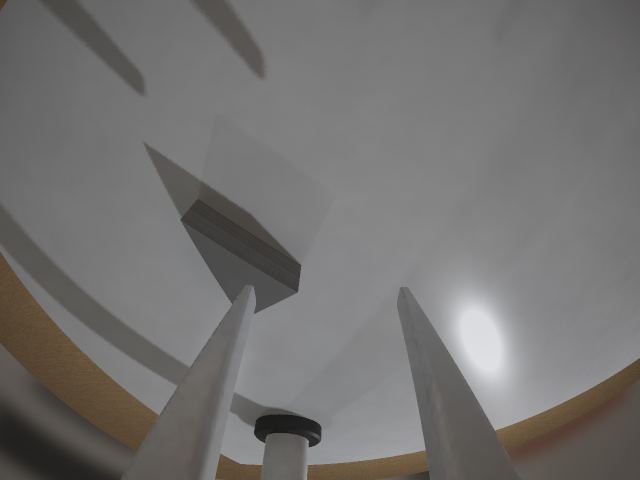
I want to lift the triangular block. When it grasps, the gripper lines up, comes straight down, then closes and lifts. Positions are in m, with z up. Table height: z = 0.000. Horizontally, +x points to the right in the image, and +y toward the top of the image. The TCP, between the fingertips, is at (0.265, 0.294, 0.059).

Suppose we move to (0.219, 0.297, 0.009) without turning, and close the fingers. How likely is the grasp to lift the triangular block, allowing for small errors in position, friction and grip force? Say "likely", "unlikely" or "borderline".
likely

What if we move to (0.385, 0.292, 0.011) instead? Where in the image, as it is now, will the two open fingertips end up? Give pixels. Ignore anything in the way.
(471, 242) and (545, 243)

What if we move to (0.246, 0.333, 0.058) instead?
(196, 214) and (364, 215)

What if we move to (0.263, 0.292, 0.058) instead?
(251, 294) and (392, 297)

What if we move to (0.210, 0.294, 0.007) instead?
(187, 231) and (285, 232)

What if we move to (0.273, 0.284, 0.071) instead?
(272, 330) and (417, 330)

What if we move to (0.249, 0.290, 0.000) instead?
(249, 232) and (353, 233)

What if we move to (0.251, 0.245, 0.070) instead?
(240, 372) and (358, 377)

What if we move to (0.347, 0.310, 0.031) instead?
(430, 233) and (528, 235)
